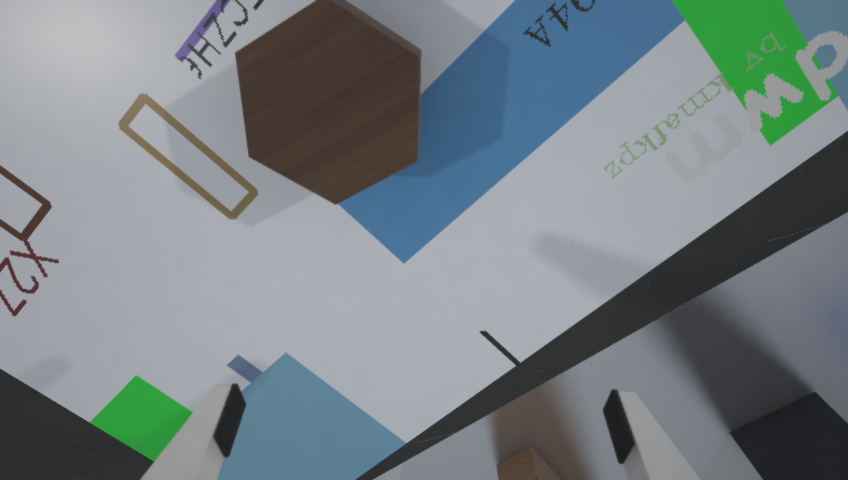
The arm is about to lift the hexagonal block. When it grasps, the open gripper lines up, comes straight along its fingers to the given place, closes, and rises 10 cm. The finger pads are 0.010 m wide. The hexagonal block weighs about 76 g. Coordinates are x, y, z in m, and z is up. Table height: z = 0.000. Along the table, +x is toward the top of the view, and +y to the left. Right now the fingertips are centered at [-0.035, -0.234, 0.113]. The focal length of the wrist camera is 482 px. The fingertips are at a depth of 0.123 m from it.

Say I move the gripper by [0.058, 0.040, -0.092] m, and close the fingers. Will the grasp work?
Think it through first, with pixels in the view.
Open fingertips: [198, 104] and [444, 107]
Their height above the table: 0.022 m
Way in: clear.
The fingers overlap it by 0.020 m from their tips.
Width at the pads: 0.059 m
Once gripped, the pads press on it head-on.
Weight: about 76 g
Center of mass: [340, 100]
The pads can hold that.
Answer: Yes
